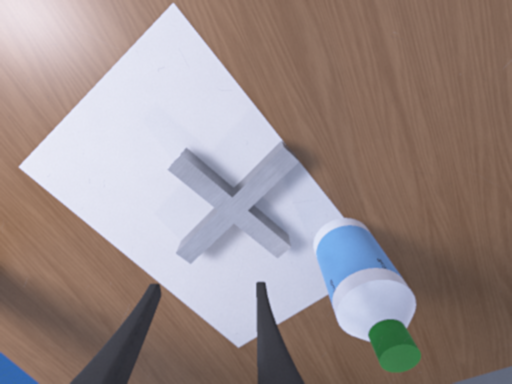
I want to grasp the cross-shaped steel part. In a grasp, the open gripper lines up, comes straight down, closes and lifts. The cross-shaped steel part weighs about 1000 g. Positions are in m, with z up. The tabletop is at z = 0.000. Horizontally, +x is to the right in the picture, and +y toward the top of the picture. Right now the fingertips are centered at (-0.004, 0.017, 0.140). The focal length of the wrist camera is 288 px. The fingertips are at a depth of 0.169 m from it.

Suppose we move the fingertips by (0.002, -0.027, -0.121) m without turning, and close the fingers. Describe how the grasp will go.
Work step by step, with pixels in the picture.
Open fingertips: (201, 224) and (257, 223)
Their height above the table: 0.019 m
Way in: a finger hits the cross-shaped steel part at (257, 223).
Answer: A finger hits the cross-shaped steel part on the way in.

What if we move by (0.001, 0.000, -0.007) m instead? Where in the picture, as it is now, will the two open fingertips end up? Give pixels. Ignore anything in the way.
(165, 281) and (256, 279)

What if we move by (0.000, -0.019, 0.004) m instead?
(162, 318) and (256, 316)

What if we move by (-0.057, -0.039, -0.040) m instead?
(108, 291) and (181, 290)

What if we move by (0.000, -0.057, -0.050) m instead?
(187, 300) and (255, 299)
